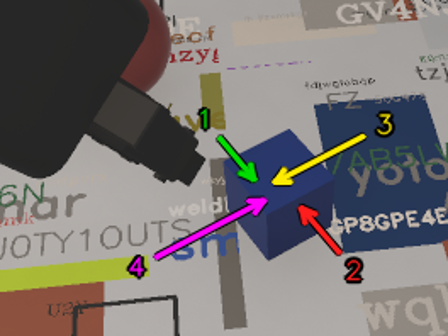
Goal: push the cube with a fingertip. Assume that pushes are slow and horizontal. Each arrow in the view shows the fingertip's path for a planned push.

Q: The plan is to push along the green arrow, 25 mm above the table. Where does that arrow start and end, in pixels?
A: From (220, 138) to (254, 179)

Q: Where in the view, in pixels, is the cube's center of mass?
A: (278, 194)

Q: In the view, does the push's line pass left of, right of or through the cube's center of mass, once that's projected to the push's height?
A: Left of it

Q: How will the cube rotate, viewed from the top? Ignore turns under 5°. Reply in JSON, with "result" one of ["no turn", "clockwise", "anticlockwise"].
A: {"result": "anticlockwise"}
